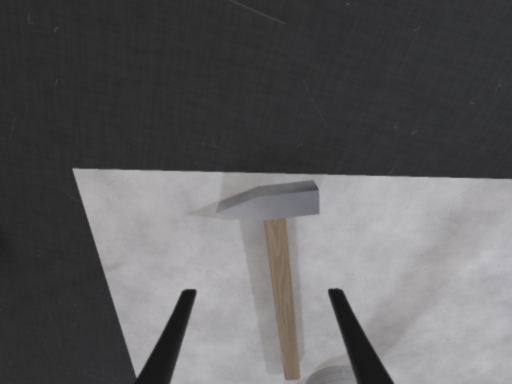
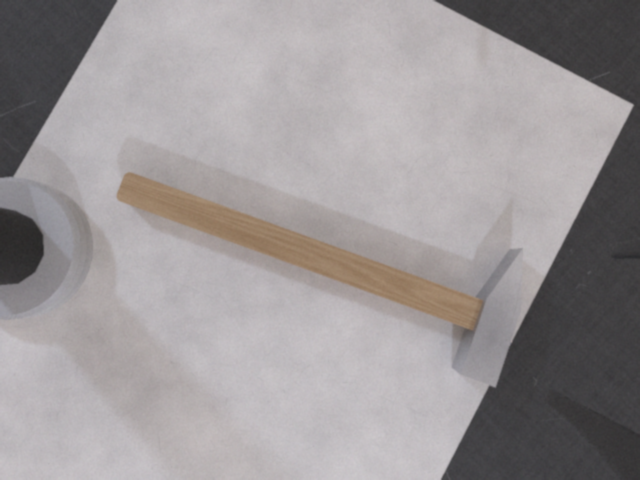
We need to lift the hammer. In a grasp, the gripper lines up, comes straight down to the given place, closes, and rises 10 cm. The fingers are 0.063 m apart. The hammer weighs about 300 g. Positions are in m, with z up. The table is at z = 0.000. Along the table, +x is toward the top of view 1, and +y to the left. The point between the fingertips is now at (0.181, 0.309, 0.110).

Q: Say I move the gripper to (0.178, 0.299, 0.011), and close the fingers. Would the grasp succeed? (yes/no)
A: no

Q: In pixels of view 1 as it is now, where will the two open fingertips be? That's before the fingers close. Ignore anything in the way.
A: (236, 204) and (309, 203)

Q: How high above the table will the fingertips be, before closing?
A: 0.011 m
